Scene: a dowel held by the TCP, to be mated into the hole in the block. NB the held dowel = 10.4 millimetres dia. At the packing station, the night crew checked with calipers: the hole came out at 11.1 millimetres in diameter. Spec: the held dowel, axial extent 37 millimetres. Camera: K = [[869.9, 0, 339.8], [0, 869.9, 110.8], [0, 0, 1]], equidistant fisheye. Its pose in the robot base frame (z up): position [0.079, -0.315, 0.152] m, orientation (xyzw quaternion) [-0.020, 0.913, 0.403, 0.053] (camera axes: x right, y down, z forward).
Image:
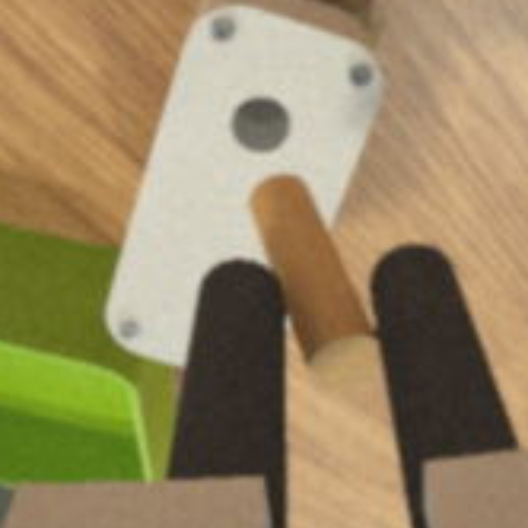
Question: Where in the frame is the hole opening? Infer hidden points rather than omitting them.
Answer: [261, 125]
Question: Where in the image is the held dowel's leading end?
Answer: [279, 199]
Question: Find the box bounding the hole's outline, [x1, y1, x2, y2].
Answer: [230, 96, 291, 153]
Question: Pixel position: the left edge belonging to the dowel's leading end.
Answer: [248, 203]
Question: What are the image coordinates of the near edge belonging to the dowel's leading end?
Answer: [282, 173]
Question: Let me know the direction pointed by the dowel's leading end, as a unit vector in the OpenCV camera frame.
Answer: [-0.29, -0.51, 0.81]
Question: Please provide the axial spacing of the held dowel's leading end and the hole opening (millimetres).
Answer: 20.0 mm
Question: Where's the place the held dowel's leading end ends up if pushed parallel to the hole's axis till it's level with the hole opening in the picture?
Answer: [279, 151]
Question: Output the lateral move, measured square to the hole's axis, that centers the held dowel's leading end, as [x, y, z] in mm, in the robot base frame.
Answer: [3.5, -4.8, -1.9]
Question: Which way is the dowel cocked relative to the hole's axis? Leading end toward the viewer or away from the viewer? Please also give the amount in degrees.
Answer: toward, 11°
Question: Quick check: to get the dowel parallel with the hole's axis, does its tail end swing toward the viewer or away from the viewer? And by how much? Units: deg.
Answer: toward, 11°
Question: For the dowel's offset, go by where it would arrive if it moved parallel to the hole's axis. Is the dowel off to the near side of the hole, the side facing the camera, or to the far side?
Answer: far
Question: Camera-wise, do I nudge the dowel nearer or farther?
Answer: nearer
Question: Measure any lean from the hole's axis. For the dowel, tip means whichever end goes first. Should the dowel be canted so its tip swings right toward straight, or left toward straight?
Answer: Right
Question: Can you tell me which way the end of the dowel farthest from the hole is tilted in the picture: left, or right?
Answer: Right
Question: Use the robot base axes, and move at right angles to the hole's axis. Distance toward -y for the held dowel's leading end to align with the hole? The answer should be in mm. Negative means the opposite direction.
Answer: 4.8
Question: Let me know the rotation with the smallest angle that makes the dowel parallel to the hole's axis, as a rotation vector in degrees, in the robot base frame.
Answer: [11, 12, 8]
